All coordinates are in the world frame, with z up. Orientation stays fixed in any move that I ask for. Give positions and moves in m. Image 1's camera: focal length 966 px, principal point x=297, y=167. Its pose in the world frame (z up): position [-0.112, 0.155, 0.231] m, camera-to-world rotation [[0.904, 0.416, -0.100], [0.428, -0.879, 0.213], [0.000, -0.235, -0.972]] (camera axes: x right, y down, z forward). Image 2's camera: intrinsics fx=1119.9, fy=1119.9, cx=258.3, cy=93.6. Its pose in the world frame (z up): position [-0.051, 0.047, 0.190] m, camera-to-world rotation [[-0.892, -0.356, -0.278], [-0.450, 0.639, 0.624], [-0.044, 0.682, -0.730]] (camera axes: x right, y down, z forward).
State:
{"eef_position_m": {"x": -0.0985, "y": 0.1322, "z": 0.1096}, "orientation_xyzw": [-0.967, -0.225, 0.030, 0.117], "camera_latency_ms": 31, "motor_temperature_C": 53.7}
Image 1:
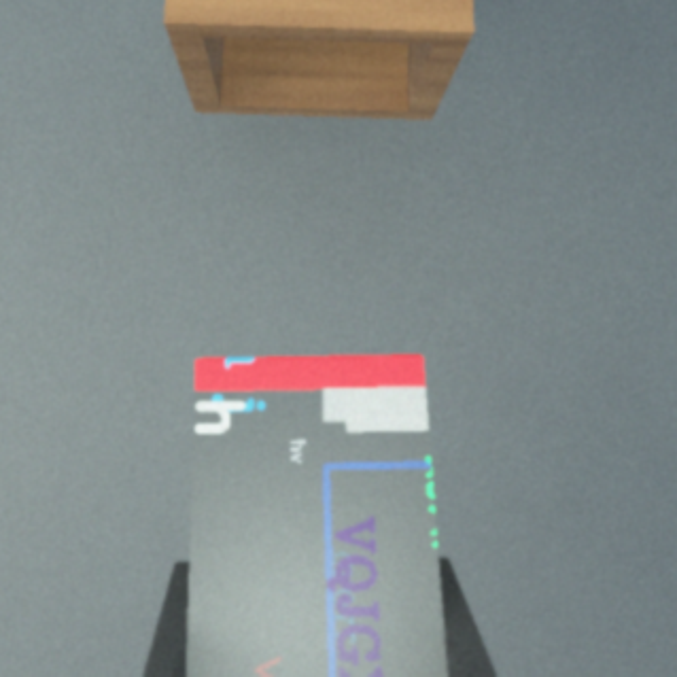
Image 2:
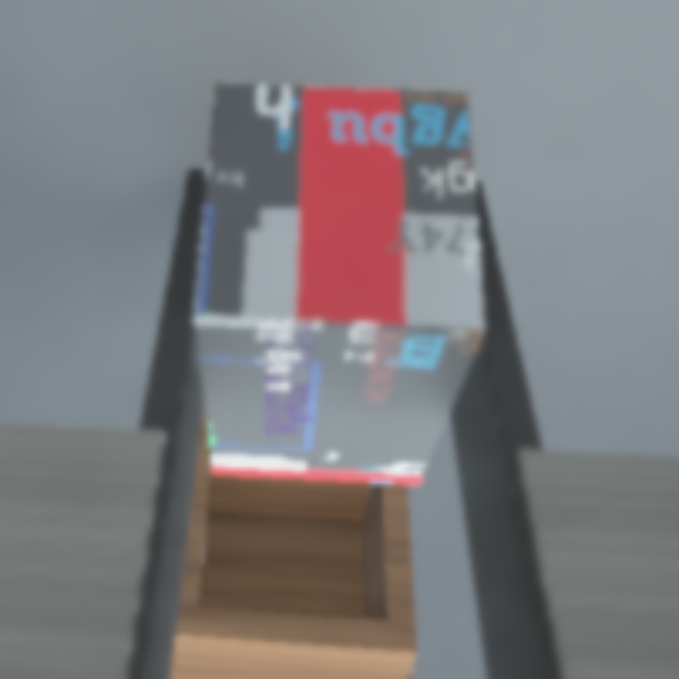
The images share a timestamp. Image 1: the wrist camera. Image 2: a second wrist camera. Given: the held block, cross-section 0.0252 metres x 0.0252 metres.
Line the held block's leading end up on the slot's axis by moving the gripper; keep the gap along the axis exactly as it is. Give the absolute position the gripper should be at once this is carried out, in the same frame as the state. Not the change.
{"x": -0.0986, "y": 0.1321, "z": 0.1097}
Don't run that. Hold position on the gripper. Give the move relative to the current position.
{"x": 0.0000, "y": 0.0000, "z": 0.0000}
